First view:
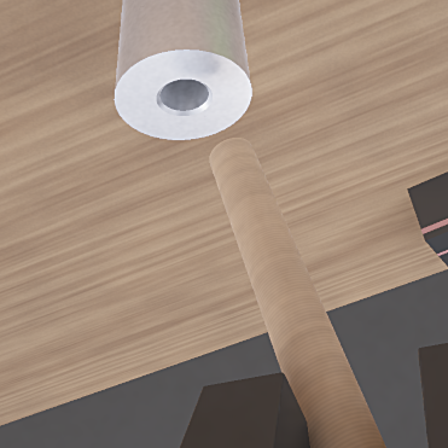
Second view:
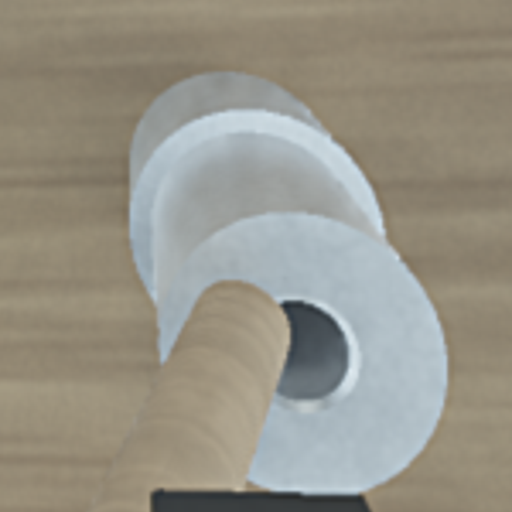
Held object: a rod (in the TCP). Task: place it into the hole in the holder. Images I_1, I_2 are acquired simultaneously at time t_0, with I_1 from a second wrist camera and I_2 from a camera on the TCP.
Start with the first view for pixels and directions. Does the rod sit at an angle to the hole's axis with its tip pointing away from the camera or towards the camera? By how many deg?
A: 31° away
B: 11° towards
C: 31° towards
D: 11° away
D
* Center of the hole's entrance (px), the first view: [184, 98]
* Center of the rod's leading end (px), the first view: [231, 155]
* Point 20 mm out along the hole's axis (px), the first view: [188, 225]
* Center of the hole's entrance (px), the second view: [299, 353]
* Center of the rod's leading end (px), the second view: [240, 327]
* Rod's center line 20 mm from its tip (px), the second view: [174, 485]
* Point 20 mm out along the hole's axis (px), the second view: [347, 478]
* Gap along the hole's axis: 9.0 mm
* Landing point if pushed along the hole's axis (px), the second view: [229, 286]
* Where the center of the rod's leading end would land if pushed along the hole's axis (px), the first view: [226, 104]

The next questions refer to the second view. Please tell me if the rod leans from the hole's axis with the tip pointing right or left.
Right
